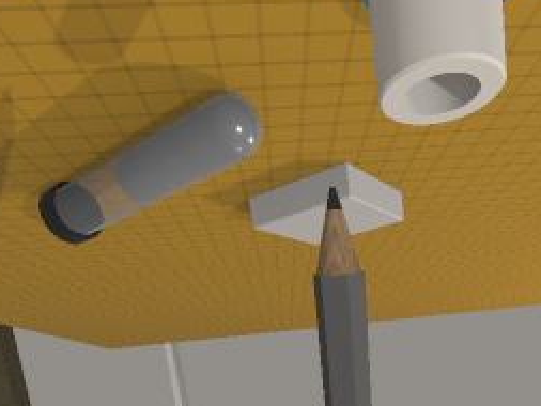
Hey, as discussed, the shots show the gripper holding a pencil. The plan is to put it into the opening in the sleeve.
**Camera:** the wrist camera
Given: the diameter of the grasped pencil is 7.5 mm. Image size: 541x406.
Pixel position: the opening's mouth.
(441, 95)
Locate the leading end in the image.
(332, 187)
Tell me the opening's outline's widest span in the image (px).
80 px
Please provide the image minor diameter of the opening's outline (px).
39 px
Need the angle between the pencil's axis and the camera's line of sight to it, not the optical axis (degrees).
88 deg
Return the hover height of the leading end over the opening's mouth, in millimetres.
11 mm
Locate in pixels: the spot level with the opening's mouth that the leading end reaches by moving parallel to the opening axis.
(321, 94)
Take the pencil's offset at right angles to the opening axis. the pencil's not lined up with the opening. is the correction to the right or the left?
to the right
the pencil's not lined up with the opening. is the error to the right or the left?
to the left
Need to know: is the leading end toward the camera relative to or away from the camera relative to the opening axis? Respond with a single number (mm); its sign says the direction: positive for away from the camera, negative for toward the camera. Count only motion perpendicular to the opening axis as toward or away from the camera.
-5
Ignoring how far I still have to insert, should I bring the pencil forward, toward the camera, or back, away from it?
I should bring it back.
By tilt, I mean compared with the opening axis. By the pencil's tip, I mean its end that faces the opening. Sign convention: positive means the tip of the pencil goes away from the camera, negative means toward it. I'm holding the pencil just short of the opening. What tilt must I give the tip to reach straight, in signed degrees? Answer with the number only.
16
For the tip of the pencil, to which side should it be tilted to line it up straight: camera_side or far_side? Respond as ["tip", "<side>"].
["tip", "far_side"]
